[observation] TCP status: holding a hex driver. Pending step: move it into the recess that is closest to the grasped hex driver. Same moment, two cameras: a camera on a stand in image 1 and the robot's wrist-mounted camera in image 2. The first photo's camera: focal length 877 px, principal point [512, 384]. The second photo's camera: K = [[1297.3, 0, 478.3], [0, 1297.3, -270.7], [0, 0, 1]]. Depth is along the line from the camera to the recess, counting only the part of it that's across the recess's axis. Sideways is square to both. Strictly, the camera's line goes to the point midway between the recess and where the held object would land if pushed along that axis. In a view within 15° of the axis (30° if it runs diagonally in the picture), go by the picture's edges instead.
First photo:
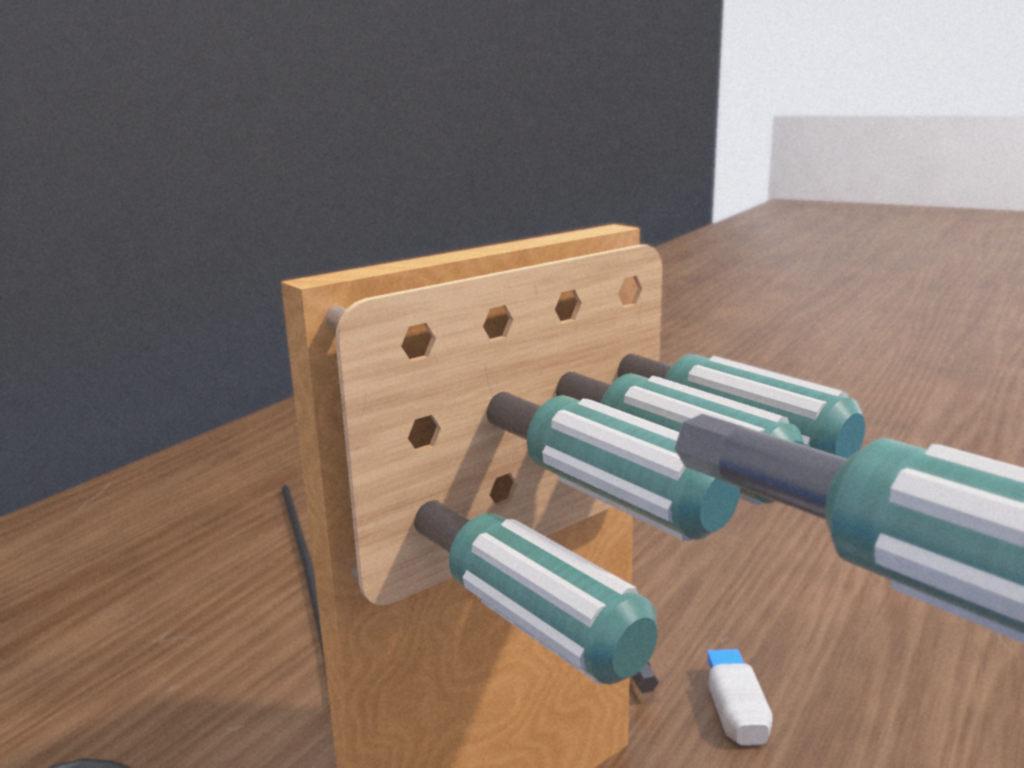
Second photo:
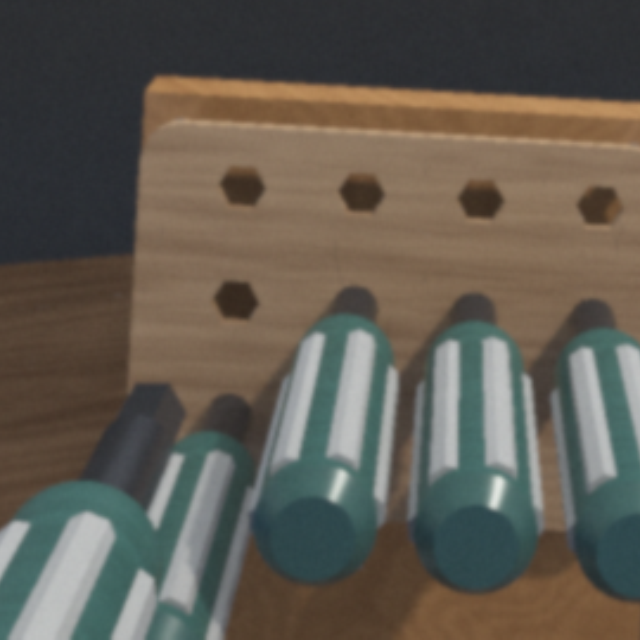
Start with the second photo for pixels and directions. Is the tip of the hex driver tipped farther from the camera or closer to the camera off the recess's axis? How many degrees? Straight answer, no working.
Farther, 1°
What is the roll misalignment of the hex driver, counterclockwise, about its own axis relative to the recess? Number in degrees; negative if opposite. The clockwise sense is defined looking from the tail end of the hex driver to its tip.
3
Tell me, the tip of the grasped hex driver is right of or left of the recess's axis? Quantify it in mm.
Right, 1.8 mm
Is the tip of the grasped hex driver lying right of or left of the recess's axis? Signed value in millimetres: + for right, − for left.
1.8
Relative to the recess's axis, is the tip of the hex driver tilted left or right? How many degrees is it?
Right, 1°
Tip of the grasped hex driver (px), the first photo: [690, 439]
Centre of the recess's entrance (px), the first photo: [418, 342]
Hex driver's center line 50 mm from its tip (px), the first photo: [988, 542]
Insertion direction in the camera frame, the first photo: [-0.63, -0.24, 0.74]
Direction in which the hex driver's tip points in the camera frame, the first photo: [-0.62, -0.22, 0.75]
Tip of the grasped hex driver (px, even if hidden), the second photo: [153, 410]
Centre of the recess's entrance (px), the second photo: [241, 187]
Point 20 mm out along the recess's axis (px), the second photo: [223, 228]
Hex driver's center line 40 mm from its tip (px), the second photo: [62, 602]
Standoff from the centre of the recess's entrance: 82.0 mm
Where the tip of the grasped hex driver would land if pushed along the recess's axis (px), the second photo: [250, 188]
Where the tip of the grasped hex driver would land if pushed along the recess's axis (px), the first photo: [425, 341]
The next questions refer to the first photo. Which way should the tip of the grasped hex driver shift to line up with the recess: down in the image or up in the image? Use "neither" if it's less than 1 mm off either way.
neither
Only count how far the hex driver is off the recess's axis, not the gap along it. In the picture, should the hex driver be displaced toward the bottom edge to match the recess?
Yes
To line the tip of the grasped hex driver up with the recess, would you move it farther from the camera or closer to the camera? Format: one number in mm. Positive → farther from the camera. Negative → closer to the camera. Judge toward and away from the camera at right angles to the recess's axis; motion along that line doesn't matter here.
-1.7
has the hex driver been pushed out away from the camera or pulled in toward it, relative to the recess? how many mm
pushed out away from the camera, 1.7 mm
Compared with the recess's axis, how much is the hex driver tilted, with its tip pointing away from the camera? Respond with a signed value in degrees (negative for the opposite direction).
1
